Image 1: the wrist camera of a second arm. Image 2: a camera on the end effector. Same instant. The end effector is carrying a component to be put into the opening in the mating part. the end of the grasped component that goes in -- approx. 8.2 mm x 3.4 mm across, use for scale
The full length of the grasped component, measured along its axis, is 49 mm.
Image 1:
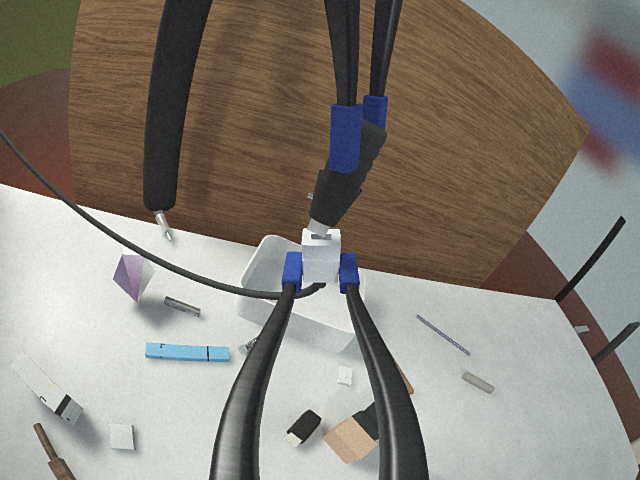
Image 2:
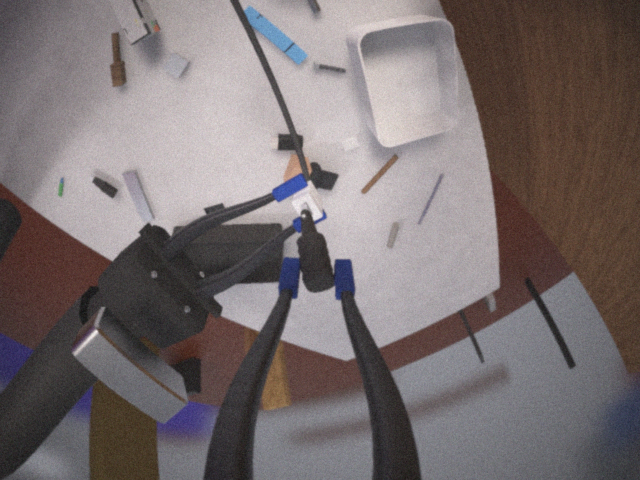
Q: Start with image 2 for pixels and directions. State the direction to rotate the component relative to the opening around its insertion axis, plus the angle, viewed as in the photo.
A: counterclockwise, 12.4°
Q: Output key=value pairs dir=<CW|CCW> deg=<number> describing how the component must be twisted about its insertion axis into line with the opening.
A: dir=CCW deg=12.4
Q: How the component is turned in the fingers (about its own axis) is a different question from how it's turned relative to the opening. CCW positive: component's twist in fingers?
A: +16.5°
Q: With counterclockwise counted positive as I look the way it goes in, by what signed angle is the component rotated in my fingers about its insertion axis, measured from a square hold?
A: 16.5°
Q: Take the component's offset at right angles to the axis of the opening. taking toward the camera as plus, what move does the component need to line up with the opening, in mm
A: -2 mm
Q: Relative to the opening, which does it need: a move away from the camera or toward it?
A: away
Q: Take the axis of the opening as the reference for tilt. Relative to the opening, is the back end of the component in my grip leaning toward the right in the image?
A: Yes
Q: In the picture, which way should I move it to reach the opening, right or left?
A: right
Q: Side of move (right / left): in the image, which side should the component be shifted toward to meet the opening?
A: Right
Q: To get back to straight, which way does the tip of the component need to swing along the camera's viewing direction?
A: Away from the camera
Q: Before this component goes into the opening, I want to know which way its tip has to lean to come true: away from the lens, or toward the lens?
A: Away from the lens
